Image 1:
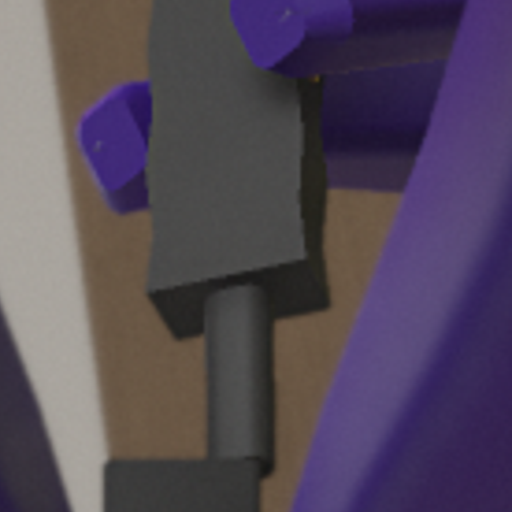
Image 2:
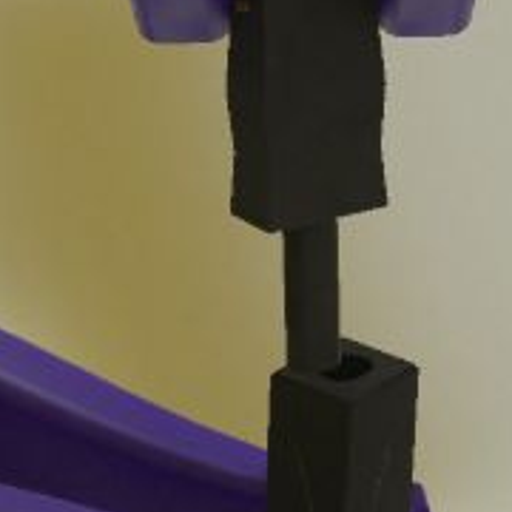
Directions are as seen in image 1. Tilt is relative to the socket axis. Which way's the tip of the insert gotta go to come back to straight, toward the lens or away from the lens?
Toward

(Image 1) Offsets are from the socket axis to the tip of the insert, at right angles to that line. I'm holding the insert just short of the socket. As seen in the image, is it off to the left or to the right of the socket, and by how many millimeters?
To the right, 3.6 mm

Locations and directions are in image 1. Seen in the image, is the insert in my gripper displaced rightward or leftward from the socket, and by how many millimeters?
Rightward, 3.6 mm
